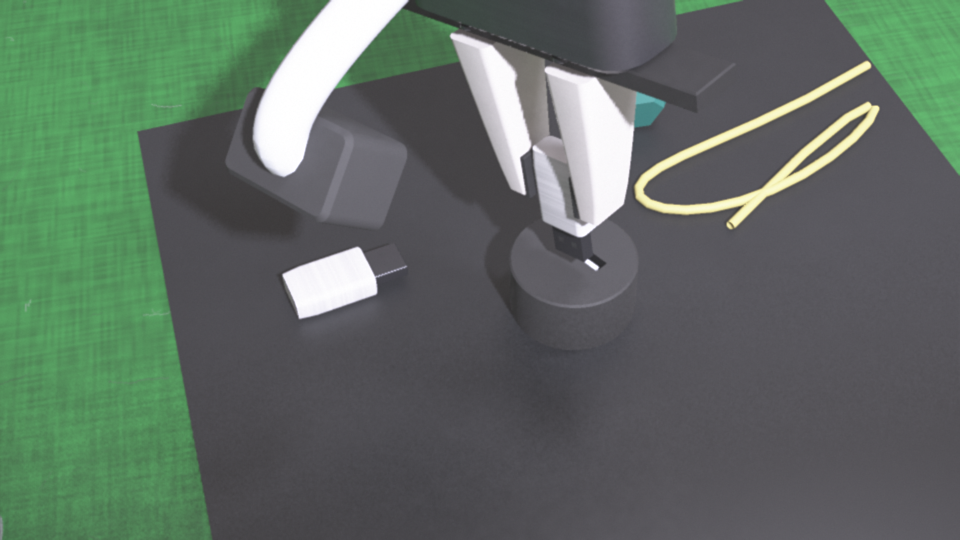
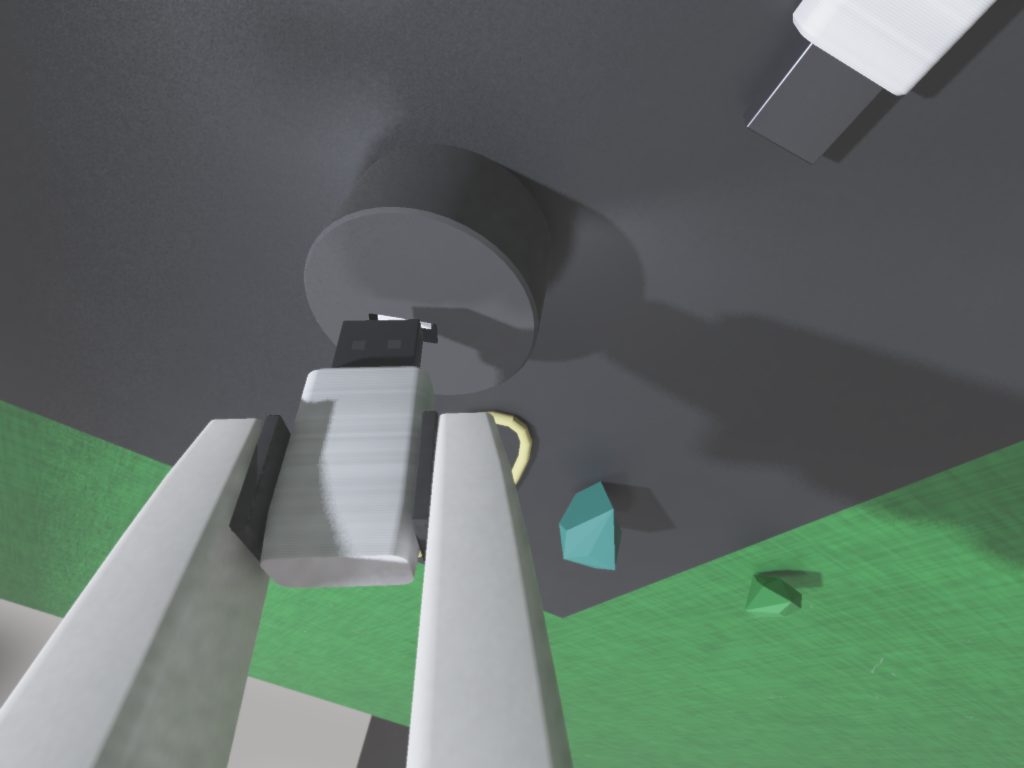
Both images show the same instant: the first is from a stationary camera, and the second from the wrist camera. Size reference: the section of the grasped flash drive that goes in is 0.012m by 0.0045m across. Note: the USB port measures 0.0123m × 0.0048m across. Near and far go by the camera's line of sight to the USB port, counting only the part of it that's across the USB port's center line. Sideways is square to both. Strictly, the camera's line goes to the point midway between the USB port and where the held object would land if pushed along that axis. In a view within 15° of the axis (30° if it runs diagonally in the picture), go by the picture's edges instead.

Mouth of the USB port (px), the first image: [587, 257]
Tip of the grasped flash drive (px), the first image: [574, 252]
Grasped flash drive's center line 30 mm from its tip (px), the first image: [563, 174]
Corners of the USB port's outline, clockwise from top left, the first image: [568, 250], [579, 242], [607, 263], [596, 271]
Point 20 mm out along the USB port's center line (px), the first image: [589, 213]
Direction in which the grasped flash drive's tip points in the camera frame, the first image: [0.16, 0.76, 0.64]
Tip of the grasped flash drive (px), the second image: [384, 329]
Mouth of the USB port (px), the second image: [403, 328]
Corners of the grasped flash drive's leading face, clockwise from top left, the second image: [342, 319], [420, 317], [423, 338], [349, 340]
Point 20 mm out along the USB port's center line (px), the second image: [365, 415]
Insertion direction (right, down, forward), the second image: [0.16, -0.73, 0.66]
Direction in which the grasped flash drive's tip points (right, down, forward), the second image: [-0.03, -0.75, 0.66]
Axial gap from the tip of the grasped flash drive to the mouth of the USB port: 8 mm
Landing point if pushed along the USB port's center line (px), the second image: [398, 299]
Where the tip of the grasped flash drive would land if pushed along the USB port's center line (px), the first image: [573, 268]

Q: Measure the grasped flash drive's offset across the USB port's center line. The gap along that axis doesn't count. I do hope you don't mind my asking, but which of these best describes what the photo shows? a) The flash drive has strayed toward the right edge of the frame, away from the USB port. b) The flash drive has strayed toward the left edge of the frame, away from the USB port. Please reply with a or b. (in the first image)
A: b

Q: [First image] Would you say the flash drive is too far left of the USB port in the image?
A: Yes

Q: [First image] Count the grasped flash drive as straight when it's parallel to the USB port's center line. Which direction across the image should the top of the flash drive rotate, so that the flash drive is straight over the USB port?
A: Right

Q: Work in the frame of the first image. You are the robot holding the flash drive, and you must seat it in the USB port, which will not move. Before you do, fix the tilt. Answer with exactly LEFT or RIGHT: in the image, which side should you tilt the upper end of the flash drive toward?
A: RIGHT

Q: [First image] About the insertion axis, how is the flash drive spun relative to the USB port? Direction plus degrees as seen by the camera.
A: CCW 4.0°

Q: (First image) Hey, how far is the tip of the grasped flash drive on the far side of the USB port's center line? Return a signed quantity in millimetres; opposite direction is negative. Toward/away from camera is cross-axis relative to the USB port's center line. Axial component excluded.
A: -5

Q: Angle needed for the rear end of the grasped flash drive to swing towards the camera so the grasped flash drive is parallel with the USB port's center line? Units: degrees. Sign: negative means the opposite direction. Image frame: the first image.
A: 7.8

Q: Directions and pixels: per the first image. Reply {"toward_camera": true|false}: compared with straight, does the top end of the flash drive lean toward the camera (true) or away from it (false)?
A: {"toward_camera": false}

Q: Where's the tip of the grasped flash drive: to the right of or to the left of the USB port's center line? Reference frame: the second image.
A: Left

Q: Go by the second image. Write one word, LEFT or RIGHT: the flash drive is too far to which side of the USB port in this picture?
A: LEFT
